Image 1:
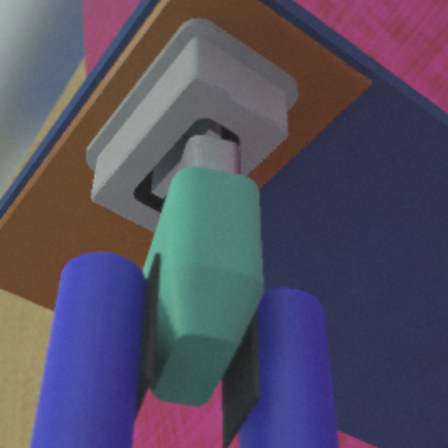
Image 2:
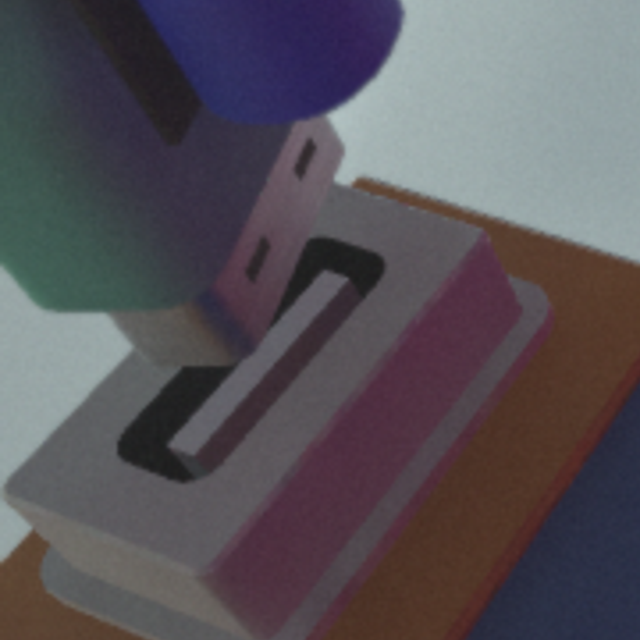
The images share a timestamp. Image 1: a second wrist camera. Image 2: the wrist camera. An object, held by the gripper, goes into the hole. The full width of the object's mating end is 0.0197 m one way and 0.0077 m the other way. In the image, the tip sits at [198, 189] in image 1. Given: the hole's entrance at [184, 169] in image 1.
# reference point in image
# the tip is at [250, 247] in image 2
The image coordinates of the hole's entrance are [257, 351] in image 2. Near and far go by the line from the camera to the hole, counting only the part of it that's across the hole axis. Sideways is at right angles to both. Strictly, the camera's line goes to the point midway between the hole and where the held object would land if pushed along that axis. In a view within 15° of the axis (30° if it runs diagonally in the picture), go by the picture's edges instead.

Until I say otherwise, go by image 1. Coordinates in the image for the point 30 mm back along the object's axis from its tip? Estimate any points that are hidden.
[193, 358]

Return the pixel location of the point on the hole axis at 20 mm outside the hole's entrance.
[180, 264]

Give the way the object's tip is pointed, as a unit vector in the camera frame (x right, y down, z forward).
[0.04, -0.77, 0.64]

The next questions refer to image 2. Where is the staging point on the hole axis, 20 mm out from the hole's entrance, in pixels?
[124, 166]

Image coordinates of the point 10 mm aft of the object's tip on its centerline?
[186, 151]

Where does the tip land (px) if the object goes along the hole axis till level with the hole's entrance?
[294, 312]

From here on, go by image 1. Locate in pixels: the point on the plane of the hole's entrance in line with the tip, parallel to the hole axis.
[199, 155]

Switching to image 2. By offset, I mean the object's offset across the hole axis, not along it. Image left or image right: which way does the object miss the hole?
Image right

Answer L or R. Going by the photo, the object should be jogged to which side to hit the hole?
L

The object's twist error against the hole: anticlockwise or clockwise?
The twist error is anticlockwise.

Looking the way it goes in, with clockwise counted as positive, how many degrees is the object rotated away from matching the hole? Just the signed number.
-21

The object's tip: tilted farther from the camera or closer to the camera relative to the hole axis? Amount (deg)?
0°

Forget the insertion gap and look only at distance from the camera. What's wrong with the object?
Too far from the camera.

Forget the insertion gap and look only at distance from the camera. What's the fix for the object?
Move it toward the camera.

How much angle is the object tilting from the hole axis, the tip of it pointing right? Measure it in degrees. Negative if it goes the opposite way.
0
